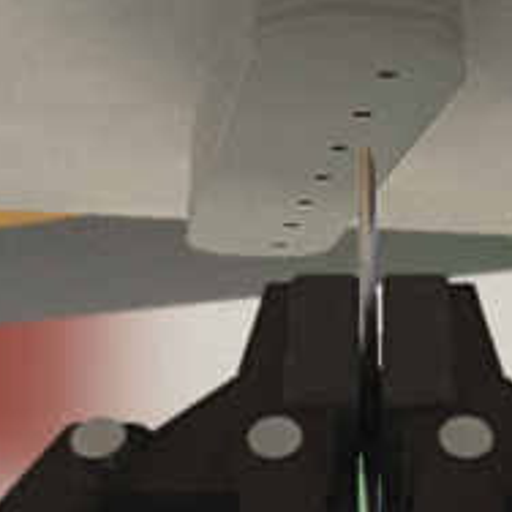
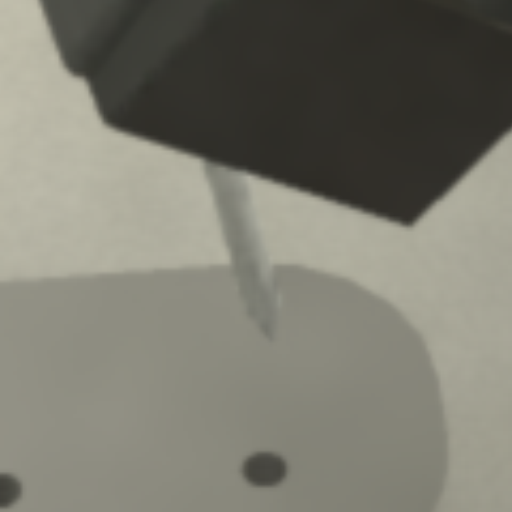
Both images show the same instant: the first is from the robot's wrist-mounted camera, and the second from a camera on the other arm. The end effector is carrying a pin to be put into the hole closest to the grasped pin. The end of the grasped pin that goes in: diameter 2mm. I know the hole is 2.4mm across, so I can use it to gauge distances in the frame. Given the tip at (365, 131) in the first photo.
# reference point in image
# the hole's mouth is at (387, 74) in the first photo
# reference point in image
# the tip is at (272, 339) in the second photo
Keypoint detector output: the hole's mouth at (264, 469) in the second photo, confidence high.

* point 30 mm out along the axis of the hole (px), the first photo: (388, 348)
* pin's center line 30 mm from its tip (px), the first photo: (370, 417)
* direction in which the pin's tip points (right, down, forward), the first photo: [-0.02, -0.99, 0.13]
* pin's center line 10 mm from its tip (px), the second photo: (237, 212)
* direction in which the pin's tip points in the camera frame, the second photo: [0.15, 0.70, 0.70]
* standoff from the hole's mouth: 7.0 mm
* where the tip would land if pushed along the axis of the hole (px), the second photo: (275, 430)
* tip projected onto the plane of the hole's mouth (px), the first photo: (365, 70)

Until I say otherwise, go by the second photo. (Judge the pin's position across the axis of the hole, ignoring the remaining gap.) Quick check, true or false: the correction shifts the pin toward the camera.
True

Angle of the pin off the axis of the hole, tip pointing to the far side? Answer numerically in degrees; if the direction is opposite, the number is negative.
3.5

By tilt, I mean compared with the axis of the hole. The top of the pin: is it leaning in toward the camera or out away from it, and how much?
In toward the camera, 3.5 degrees

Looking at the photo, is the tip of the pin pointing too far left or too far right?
It's pointing too far right.
